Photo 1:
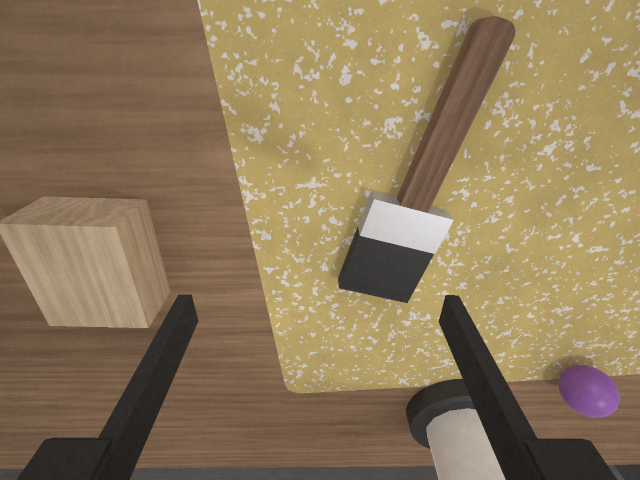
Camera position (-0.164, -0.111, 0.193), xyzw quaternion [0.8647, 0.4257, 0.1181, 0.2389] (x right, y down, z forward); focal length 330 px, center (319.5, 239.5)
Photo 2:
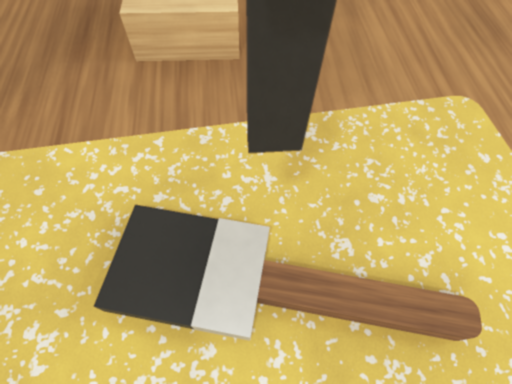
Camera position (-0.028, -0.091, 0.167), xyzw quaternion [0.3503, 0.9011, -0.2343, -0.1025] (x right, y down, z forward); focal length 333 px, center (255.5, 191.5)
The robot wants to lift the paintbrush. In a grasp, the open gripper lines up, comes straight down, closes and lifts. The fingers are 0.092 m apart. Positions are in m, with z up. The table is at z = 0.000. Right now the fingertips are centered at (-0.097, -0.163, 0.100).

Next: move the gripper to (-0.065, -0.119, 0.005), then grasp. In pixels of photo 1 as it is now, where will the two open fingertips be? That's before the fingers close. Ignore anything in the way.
(332, 199) and (480, 200)

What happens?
It's held firmly, and lifts cleanly.

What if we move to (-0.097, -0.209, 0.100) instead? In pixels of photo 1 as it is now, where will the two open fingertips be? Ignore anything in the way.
(122, 357) and (342, 357)

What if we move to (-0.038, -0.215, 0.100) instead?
(215, 426) and (401, 426)

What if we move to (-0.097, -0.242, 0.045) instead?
(136, 303) and (291, 304)

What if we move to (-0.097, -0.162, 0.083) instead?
(211, 277) and (431, 278)
